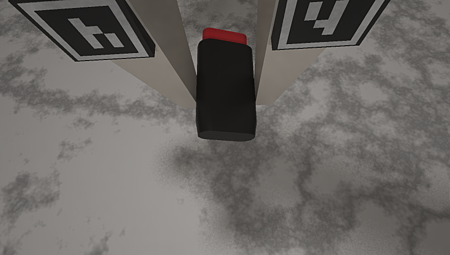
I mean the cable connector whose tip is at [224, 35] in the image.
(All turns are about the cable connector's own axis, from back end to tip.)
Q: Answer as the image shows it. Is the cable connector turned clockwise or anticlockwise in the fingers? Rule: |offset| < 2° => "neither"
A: clockwise
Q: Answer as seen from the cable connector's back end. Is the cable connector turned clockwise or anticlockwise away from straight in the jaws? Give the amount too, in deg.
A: 20° clockwise
